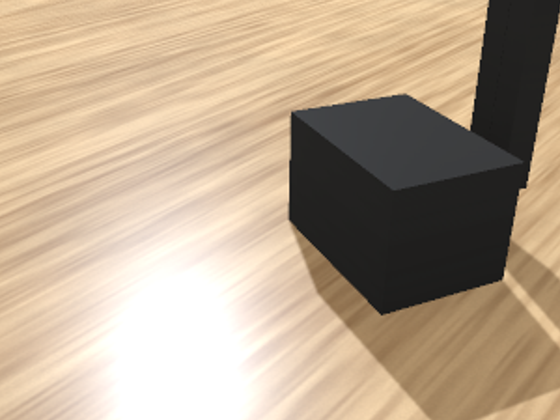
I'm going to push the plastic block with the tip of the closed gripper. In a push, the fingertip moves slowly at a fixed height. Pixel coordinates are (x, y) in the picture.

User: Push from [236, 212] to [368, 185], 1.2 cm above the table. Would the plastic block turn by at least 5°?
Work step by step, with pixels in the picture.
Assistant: In the picture, it goes mostly right.
The center of mass is at [394, 194]. Projected to the push's height, it's at [392, 213].
The push's line passes above the center of mass.
Pushing right, above the center of mass, turns it clockwise.
Answer: Yes.
